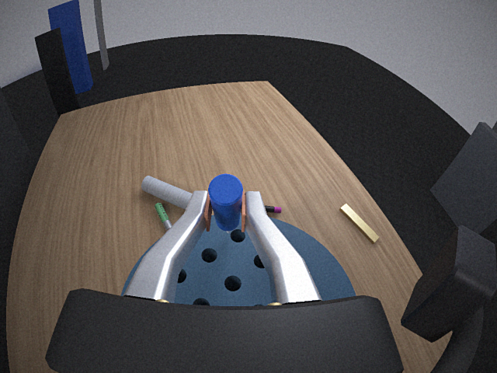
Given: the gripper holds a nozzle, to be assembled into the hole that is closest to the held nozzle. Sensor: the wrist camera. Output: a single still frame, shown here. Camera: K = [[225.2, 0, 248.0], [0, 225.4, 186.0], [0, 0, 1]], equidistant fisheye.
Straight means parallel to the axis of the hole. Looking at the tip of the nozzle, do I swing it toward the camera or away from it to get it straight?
Toward

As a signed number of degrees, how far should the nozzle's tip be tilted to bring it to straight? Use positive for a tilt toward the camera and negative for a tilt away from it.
+17°

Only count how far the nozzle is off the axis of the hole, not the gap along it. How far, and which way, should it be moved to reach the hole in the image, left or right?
9 mm right

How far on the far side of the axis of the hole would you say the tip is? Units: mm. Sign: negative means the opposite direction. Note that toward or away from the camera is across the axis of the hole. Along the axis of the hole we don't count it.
-1

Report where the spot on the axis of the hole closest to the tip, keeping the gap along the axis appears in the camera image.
[238, 232]

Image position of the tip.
[228, 232]

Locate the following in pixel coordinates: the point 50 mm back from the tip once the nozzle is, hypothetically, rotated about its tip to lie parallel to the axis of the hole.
[230, 198]

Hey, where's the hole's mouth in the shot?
[237, 235]

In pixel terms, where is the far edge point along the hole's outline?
[238, 229]

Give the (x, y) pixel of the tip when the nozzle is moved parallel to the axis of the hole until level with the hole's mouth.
[228, 235]

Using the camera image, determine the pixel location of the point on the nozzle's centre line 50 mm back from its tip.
[227, 216]

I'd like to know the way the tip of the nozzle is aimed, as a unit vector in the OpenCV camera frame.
[-0.07, 0.41, 0.91]

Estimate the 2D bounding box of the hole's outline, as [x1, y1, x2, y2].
[230, 229, 245, 242]

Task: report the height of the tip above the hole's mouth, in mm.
6 mm
